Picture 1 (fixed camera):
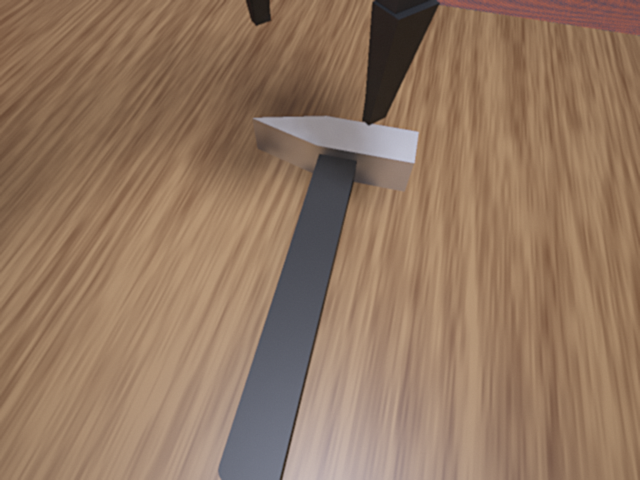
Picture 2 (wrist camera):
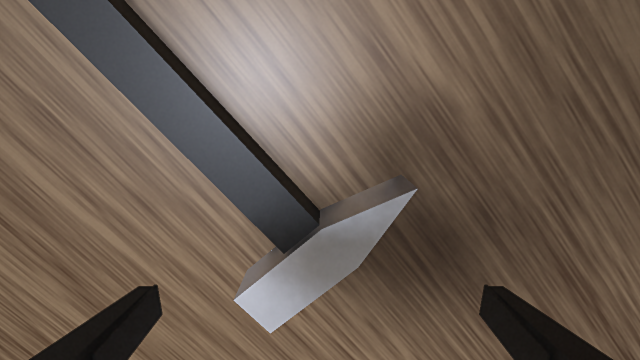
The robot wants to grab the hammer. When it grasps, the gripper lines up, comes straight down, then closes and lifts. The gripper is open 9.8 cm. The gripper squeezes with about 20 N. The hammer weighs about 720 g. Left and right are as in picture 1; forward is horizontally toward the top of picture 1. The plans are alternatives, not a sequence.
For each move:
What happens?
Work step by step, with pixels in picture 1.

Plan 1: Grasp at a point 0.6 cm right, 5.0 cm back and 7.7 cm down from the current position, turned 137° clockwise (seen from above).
Open fingertips: (246, 210) and (396, 237)
Their height above the table: 1.4 cm
Way in: clear.
The fingers overlap it by 0.8 cm from their tips.
Width at the pads: 2.6 cm
Once gripped, the pads press on it head-on.
Weight: about 720 g
Center of mass: (343, 162), 5.6 cm horizontally from the middle of where it's gripped
That's more twist than the pads can resist.
Answer: It swings in the fingers, since they grip too far from its center of mass.

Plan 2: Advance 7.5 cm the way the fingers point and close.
Open fingertips: (274, 123) and (354, 209)
Their height above the table: 1.6 cm
Way in: clear.
The fingers overlap it by 1.4 cm from their tips.
They meet a corner or a slope.
That's too steep for friction to hold.
Answer: It slips out of the fingers as they lift.
